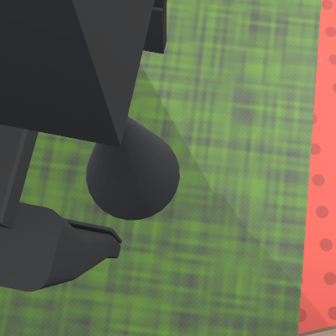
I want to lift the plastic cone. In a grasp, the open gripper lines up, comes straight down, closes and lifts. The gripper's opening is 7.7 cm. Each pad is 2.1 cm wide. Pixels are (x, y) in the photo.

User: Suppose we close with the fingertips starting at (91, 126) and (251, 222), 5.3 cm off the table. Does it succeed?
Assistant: Yes
